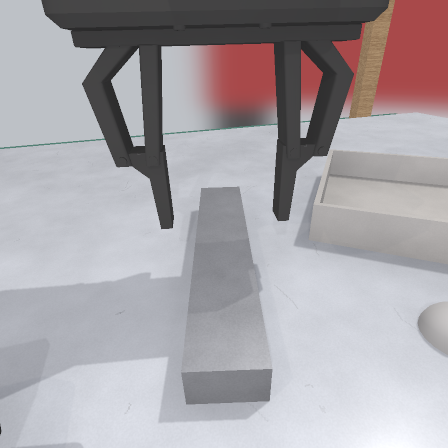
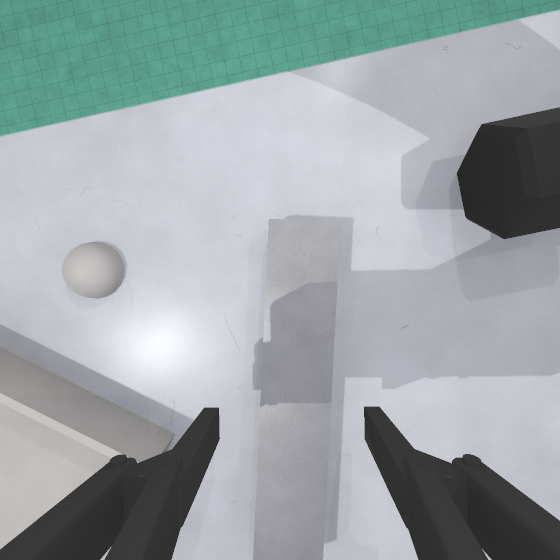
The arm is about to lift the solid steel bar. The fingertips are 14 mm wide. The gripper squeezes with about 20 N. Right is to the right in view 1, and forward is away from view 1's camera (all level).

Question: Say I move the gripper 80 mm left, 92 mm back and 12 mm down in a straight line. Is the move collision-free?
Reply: No
